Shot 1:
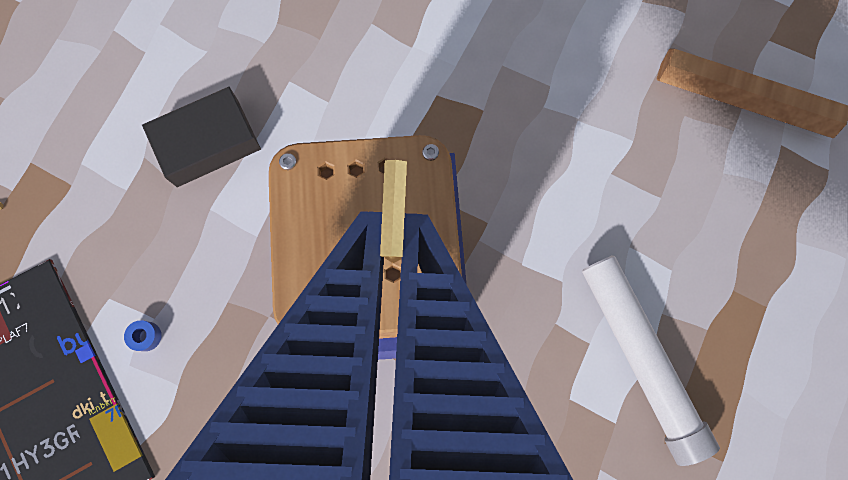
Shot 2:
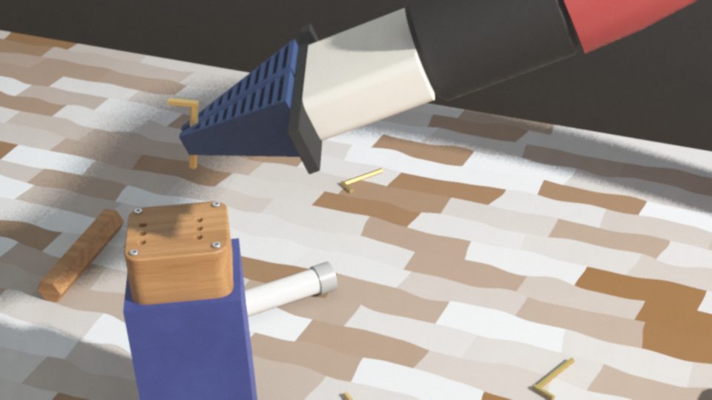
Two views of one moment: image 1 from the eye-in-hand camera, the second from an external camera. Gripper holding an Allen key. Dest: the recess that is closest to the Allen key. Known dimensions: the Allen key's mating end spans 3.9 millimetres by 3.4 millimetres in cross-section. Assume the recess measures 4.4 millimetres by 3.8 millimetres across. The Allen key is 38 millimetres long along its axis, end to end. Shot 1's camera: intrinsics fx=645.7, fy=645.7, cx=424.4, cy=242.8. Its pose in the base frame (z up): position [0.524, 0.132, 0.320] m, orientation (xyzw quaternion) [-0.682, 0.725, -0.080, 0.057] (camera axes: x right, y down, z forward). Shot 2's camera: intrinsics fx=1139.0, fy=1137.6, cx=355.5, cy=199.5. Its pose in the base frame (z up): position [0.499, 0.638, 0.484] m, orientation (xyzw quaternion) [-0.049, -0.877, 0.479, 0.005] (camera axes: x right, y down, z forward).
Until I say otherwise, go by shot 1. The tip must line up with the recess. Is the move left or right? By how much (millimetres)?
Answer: Left, 1 mm
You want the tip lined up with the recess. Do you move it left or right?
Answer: Left
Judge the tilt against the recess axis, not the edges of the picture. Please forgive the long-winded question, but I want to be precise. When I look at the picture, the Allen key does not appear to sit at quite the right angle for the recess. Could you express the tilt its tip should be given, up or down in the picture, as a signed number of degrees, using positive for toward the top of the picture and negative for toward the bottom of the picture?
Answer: -8°
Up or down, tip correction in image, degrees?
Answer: Down 8°
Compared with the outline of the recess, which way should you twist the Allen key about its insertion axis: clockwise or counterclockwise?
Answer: Twist it counterclockwise.
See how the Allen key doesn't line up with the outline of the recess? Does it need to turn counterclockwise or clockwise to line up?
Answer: counterclockwise
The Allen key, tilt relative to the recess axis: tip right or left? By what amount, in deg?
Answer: Left, 1 deg
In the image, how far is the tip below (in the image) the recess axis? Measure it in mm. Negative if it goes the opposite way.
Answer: 1
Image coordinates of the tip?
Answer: [393, 254]
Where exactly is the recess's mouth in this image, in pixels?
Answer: [393, 273]
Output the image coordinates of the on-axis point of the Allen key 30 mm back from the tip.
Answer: [392, 246]
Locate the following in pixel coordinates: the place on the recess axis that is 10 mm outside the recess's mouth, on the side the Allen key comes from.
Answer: [392, 267]
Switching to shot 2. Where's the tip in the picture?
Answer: [192, 167]
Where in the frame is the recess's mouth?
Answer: [198, 219]
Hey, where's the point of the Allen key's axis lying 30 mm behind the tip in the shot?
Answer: [194, 115]
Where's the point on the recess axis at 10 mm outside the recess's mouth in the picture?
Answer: [196, 203]
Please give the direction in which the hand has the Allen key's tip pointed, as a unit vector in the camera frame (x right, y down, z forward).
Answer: [-0.09, 0.85, 0.52]
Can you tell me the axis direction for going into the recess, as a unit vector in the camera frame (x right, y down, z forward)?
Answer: [0.04, 0.84, 0.54]
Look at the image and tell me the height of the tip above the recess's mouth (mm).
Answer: 32 mm
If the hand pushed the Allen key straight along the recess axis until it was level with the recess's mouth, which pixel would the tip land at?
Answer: [199, 219]
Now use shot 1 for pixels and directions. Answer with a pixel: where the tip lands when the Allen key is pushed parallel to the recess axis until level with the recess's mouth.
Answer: [396, 275]
